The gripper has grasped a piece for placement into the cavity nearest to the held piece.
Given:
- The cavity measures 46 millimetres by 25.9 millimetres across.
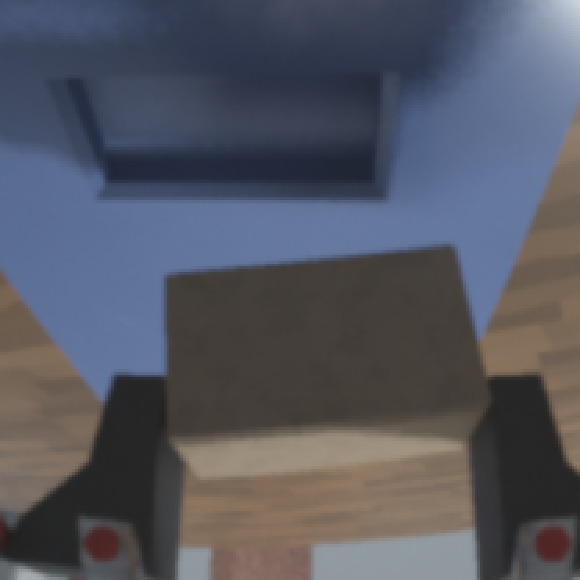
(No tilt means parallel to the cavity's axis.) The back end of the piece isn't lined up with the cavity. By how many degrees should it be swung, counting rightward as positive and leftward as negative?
-7°

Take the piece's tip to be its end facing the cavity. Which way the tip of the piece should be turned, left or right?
It should be turned to the right.

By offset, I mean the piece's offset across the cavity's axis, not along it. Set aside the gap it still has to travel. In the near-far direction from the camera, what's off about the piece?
It's too far from the camera.

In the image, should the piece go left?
Yes

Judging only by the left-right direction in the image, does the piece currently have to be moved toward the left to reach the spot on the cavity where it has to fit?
Yes

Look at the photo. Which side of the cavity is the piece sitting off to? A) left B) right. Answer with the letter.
B
